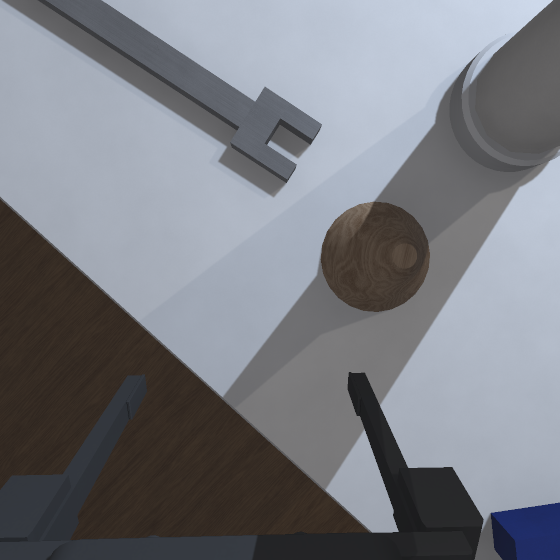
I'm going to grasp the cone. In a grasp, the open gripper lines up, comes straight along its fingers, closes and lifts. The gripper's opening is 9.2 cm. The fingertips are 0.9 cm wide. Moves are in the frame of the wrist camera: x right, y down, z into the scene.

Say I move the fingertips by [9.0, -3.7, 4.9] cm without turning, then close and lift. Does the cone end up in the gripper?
No.

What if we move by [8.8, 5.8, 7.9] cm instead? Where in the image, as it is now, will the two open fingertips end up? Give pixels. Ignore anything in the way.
[321, 436] and [456, 434]

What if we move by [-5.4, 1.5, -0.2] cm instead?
[24, 417] and [230, 414]
